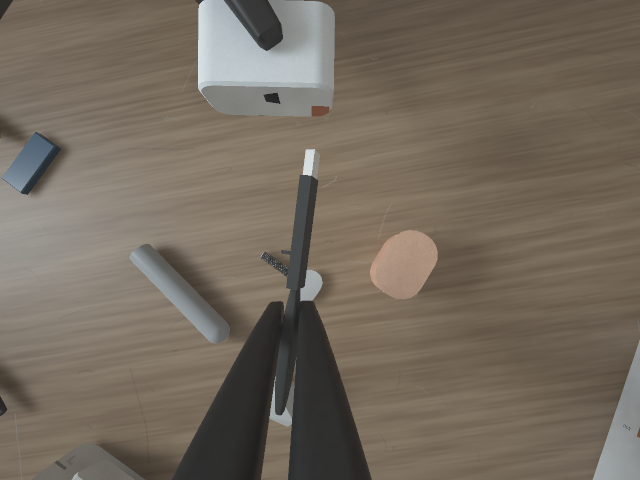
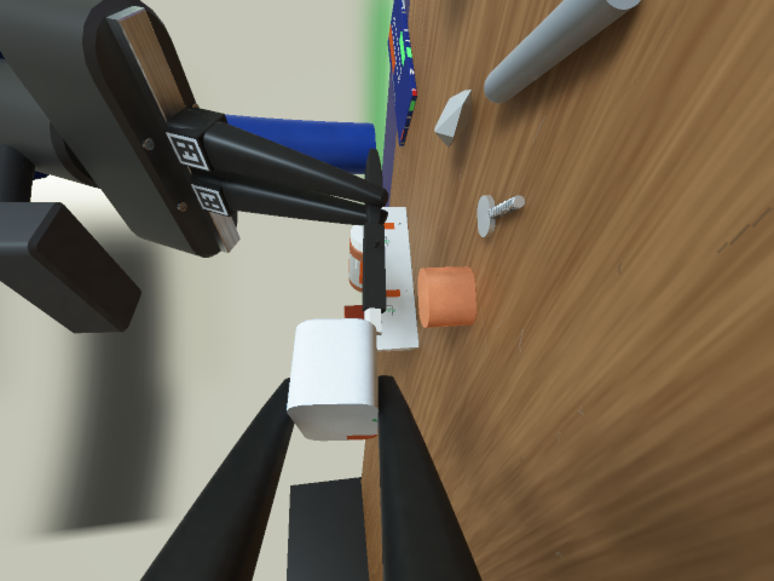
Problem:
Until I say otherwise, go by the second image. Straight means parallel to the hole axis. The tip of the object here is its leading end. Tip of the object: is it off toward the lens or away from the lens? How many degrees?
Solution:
Away from the lens, 6°

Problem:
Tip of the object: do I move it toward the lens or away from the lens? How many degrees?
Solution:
Toward the lens, 6°

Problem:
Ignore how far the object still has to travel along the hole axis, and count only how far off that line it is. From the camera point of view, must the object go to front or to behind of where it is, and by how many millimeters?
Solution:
To front, 11.8 mm

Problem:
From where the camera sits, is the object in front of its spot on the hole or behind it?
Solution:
behind

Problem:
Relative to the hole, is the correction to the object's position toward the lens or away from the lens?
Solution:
Toward the lens

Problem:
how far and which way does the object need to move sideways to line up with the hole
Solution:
14.8 mm left
